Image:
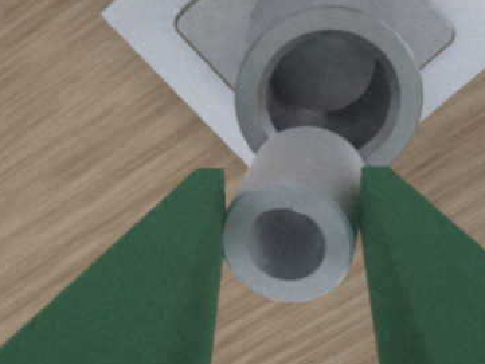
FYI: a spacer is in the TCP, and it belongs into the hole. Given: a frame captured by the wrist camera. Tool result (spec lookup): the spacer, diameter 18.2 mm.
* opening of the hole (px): (328, 100)
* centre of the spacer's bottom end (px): (308, 182)
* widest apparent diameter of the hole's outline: 126 px
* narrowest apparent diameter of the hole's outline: 121 px
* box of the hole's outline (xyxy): [266, 38, 391, 160]
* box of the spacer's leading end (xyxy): [250, 126, 367, 235]
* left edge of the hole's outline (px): (266, 107)
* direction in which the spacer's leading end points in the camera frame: [0.16, -0.39, 0.91]
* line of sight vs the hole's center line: 15 degrees
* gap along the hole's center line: 3 mm
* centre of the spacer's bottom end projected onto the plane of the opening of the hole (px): (308, 176)
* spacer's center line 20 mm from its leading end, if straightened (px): (311, 233)
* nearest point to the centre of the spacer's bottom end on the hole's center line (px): (329, 105)

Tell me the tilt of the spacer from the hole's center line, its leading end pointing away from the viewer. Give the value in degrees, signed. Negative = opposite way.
-2

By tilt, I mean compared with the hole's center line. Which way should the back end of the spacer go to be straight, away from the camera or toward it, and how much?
Toward the camera, 2 degrees.

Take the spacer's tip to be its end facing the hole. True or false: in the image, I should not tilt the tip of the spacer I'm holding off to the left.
False

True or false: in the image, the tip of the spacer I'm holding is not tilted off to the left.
True

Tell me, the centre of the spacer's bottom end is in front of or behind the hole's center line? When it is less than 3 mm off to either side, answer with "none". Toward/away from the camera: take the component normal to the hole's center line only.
behind

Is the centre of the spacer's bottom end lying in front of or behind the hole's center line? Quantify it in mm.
behind, 12 mm

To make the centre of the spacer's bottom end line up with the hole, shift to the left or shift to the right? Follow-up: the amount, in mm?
right, 4 mm

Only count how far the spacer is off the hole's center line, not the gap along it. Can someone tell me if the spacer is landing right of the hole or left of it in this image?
It's landing left of it.
